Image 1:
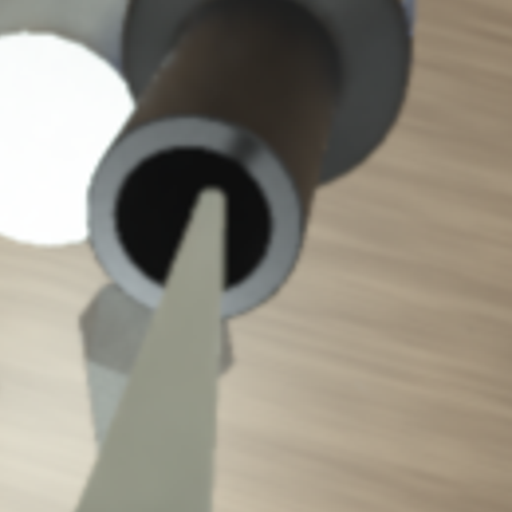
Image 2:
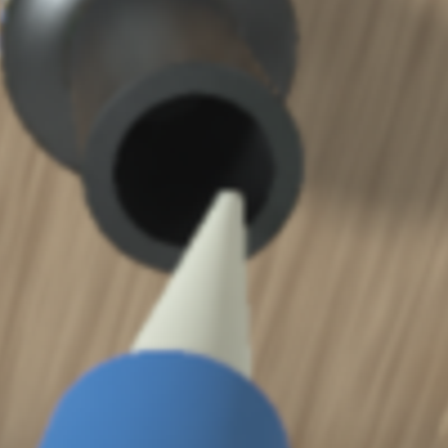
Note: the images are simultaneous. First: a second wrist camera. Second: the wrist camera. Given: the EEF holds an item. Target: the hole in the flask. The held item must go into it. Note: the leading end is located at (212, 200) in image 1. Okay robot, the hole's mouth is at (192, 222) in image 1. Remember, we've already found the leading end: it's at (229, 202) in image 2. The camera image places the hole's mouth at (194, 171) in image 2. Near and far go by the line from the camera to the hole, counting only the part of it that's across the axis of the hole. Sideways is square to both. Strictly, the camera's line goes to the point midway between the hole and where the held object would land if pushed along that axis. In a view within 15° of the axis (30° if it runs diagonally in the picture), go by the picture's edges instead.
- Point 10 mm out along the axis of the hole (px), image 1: (173, 265)
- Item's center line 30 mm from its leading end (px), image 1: (166, 418)
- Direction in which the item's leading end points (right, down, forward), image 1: [0.26, -0.58, 0.77]
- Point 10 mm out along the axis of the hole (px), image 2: (205, 203)
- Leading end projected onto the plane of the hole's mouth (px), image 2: (226, 195)
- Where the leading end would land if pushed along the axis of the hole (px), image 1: (216, 191)

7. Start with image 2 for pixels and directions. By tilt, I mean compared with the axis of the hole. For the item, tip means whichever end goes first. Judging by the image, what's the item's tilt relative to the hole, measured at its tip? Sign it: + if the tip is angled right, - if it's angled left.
11°

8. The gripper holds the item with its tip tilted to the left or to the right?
The tip is tilted to the right.

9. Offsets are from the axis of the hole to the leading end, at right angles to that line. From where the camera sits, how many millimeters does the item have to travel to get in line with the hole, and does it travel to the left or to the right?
2.1 mm, to the left

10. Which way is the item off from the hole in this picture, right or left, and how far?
Right, 2.1 mm

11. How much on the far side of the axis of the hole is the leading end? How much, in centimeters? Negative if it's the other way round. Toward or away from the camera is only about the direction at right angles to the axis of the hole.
0.34

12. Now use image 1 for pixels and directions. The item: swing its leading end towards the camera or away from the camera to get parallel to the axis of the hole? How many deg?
Away, 9 deg

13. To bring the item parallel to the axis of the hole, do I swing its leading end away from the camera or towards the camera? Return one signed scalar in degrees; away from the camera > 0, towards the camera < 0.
9

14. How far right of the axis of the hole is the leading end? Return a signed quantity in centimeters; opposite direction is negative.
0.09

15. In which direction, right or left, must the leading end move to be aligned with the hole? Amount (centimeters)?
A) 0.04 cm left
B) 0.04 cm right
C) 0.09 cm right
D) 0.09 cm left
D
